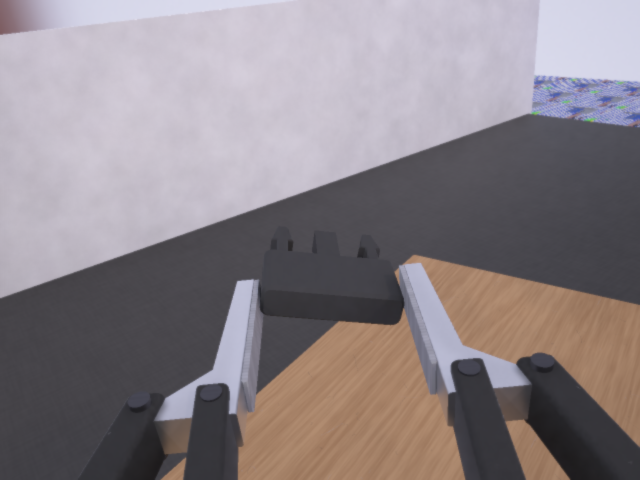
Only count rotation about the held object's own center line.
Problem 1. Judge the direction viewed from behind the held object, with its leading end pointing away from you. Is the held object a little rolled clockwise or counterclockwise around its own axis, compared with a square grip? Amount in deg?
Clockwise, 13 deg

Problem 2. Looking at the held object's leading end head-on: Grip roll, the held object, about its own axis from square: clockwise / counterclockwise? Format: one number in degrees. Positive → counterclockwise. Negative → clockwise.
13

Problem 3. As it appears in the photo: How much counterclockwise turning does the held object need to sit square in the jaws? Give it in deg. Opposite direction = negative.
13
